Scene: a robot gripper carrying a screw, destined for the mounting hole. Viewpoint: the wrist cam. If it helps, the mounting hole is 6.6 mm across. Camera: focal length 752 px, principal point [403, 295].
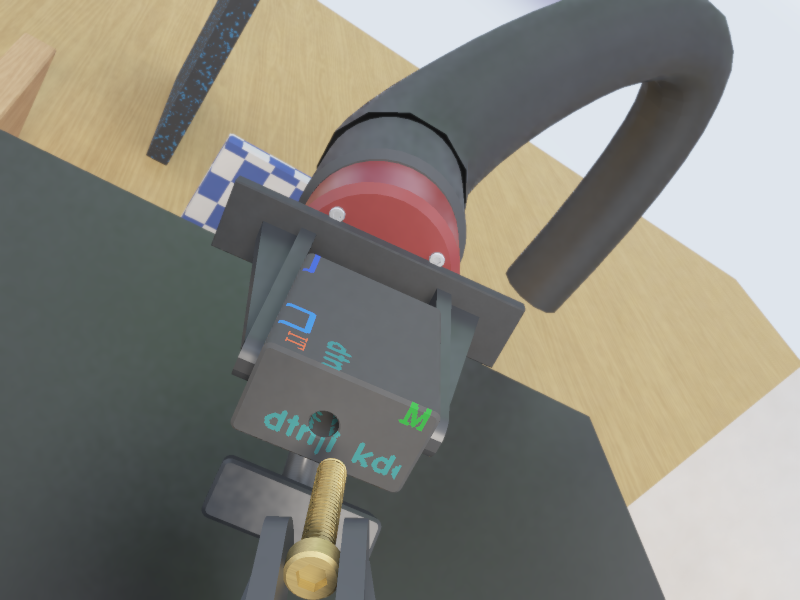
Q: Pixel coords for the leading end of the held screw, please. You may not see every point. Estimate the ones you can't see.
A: [332, 470]

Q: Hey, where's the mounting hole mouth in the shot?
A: [323, 425]

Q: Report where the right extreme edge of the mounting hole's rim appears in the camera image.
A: [338, 428]

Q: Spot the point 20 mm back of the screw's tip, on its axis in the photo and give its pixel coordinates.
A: [320, 533]

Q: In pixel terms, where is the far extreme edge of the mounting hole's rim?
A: [320, 437]

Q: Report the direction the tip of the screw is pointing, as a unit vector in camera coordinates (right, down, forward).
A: [0.01, -0.32, 0.95]

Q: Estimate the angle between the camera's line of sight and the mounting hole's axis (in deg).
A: 34

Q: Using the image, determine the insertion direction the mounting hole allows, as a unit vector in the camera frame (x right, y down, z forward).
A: [0.05, -0.39, 0.92]

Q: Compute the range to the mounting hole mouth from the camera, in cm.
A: 16.4 cm

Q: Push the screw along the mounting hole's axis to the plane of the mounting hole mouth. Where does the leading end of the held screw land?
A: [340, 430]

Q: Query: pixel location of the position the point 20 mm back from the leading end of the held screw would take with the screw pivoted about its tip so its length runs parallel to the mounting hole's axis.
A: [316, 541]

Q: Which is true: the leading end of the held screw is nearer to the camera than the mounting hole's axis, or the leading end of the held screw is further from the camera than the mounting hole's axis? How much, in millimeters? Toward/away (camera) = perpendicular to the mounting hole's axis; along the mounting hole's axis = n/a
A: 0.4 mm further

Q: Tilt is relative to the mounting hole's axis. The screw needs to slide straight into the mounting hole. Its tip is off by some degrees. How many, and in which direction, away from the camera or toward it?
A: 5 degrees, away from the camera.

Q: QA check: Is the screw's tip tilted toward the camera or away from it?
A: The tip is tilted 5° away from the camera.

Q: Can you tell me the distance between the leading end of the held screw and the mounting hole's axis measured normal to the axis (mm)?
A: 3.9
